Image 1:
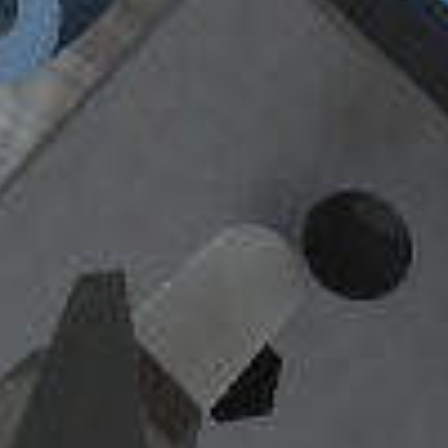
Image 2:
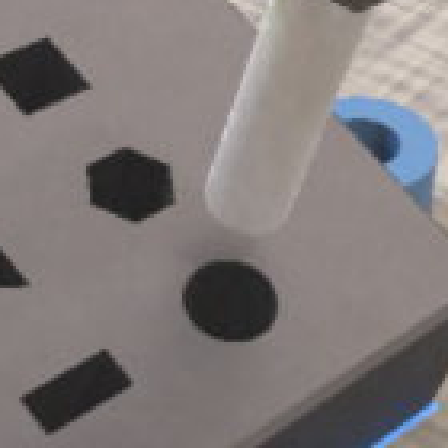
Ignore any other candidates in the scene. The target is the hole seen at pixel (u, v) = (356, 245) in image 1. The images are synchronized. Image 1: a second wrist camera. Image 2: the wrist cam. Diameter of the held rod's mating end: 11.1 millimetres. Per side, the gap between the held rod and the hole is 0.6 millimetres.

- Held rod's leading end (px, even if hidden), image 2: (246, 201)
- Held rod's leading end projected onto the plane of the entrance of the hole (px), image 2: (234, 240)
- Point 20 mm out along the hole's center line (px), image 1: (315, 310)
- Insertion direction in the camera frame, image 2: [-0.30, 0.64, 0.71]
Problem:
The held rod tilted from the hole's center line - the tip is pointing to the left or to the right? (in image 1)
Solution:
Right
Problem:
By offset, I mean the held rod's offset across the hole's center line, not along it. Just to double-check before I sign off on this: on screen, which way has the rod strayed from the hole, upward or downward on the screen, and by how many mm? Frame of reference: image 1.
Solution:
Downward, 1 mm
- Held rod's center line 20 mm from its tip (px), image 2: (285, 99)
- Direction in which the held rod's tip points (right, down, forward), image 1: [0.34, -0.05, 0.94]
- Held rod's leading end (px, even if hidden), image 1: (253, 274)
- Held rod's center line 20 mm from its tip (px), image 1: (195, 336)
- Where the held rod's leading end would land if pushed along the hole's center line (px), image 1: (273, 248)
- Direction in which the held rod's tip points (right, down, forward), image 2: [-0.33, 0.65, 0.68]
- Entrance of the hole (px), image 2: (231, 300)
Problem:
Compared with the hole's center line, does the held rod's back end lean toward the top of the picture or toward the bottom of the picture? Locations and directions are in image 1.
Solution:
Up
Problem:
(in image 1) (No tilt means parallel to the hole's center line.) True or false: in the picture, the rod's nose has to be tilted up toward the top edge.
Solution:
True
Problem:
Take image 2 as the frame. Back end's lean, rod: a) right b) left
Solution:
a
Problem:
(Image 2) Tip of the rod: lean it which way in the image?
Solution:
Right
